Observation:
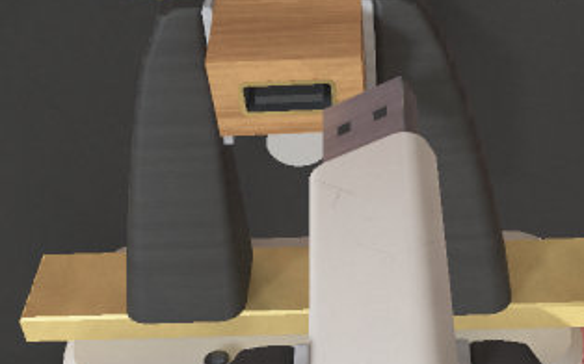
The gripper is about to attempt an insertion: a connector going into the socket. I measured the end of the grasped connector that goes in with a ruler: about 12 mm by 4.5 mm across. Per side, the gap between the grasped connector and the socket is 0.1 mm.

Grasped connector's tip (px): (368, 103)
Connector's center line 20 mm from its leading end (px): (374, 213)
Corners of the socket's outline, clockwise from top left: (242, 86), (330, 83), (333, 108), (246, 112)
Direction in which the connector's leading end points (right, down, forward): [-0.02, -0.76, 0.65]
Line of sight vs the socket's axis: 42°
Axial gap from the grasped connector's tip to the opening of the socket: 5.8 mm
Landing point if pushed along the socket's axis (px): (368, 74)
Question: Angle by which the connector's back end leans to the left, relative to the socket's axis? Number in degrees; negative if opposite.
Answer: -2
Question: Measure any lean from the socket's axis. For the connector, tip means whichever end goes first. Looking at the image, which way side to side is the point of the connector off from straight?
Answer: Left
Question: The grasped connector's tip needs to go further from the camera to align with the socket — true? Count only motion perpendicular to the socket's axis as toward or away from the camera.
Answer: Yes
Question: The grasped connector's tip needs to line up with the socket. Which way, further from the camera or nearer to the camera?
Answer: Further
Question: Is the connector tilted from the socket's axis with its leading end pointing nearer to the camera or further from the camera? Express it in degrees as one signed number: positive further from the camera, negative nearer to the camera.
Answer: 0
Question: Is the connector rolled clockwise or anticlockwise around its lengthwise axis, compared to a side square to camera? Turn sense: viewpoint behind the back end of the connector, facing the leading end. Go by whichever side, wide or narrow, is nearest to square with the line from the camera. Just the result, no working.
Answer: Anticlockwise
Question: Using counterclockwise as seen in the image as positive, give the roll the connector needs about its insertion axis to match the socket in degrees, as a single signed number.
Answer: -26
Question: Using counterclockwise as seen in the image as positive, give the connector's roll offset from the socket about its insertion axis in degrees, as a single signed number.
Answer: 26
